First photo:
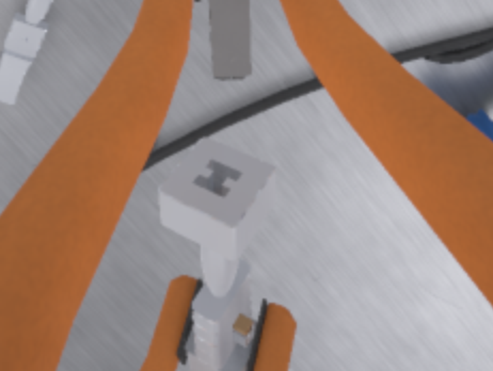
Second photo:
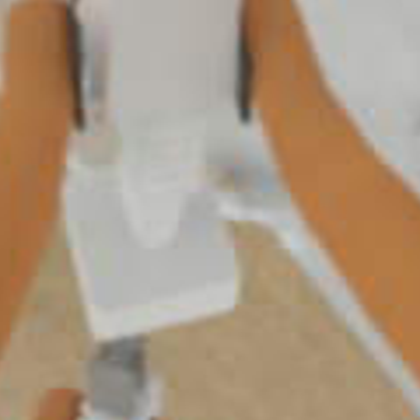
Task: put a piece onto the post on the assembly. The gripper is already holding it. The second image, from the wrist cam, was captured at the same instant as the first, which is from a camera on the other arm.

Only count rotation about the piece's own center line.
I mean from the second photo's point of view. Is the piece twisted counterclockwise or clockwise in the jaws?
counterclockwise
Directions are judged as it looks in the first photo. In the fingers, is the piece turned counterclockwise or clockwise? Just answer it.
clockwise
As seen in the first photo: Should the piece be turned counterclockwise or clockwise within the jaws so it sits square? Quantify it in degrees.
counterclockwise, 12 degrees
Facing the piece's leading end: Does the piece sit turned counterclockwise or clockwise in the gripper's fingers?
clockwise
